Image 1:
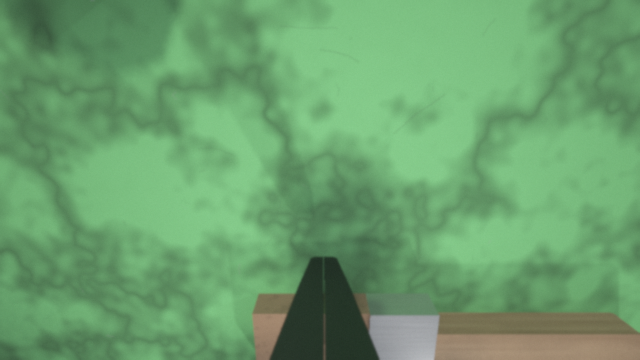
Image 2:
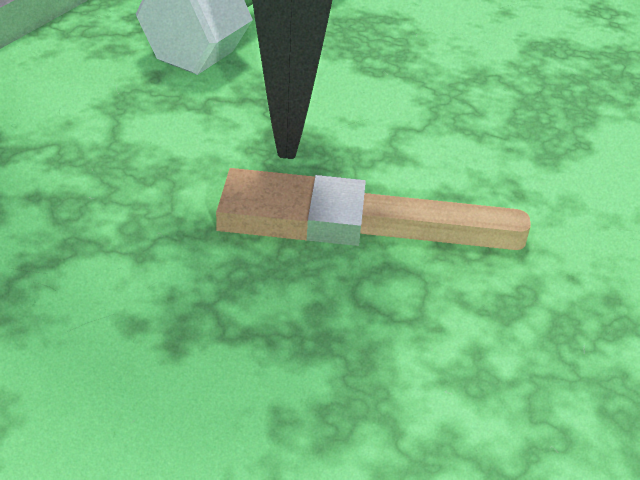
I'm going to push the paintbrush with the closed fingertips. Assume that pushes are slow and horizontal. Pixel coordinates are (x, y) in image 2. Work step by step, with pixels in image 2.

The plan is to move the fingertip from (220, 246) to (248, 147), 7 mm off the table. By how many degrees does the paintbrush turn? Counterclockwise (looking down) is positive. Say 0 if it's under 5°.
Center of mass: (353, 211)
Looking along the push, its line passes 61 mm left of the center of mass.
Pushing on the left turns it clockwise.
Answer: -38
